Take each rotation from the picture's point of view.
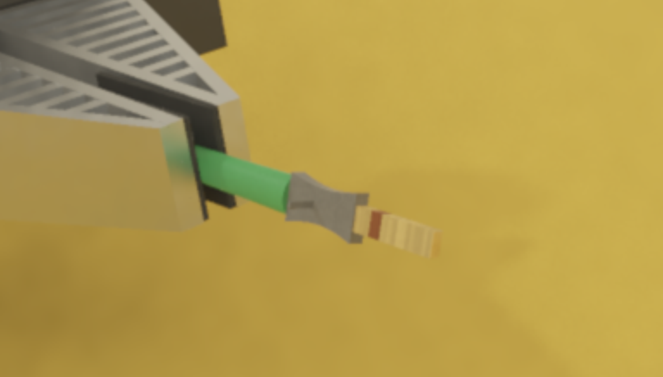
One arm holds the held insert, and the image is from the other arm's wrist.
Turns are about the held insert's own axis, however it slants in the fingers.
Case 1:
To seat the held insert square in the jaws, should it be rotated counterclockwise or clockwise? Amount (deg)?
21° counterclockwise
